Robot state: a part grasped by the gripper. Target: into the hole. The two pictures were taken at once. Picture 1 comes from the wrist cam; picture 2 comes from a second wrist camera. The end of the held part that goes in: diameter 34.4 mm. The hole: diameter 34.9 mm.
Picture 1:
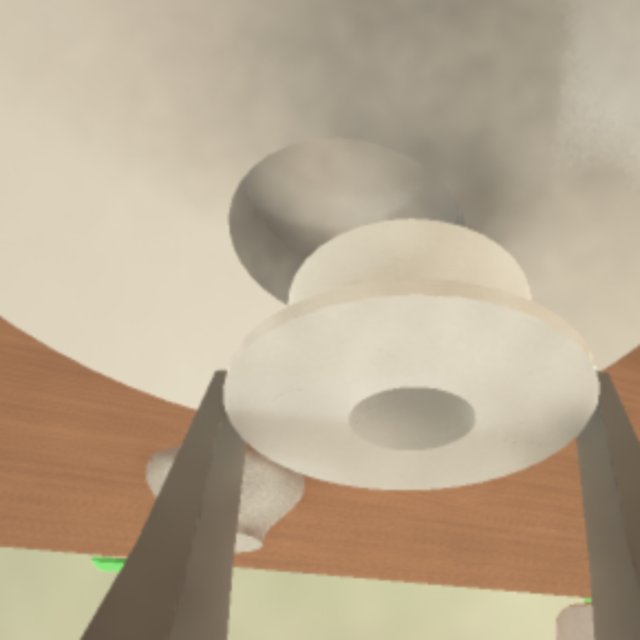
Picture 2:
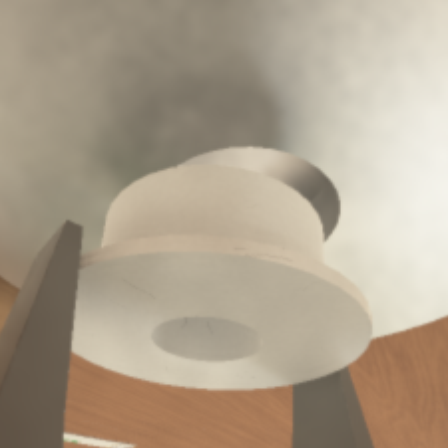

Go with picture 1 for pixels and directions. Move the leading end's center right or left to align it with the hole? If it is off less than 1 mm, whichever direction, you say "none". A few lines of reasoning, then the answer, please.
Leading end at (410, 318), hole at (350, 249)
Gap along the axis ≈ 10.7 mm
Pushed straight in, it lands at (410, 263)
Its miss has a component of 59.9 px right
Scale that way ≈ 6.61 px/mm
Offset = 59.9 / 6.61 = 9.1 mm
So: left
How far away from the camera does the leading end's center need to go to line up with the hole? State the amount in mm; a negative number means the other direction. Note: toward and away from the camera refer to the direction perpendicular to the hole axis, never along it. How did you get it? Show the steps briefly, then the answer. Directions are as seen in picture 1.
Picture 1: leading end at (410, 318), hole at (350, 249)
Picture 2: leading end at (214, 243), hole at (243, 220)
Let g be the gap along the axis, d the offset away from picture 1's camera, and s the offset to the right in picture 1
s ≈ 9.1 mm
In picture 1 it looks 8.3 mm out along the axis: 0.7 g + 0.71 d - 0.06 s = 8.3
In picture 2 it looks 3.5 mm out along the axis: 0.79 g - 0.42 d - 0.46 s = 3.5
Solving: g = 10.7 mm, d = 1.9 mm
So: -1.9
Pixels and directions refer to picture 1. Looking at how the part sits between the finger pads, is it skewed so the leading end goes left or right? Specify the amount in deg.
left, 1 degree
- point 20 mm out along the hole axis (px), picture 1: (342, 360)
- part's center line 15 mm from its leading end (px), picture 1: (412, 406)
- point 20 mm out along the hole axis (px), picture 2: (243, 316)
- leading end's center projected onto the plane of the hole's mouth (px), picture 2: (215, 191)
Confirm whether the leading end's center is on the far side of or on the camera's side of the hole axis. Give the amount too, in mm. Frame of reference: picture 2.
camera's side, 7.8 mm
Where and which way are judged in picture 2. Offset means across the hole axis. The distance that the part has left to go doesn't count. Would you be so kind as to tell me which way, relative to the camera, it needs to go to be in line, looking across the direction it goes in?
Away from the camera
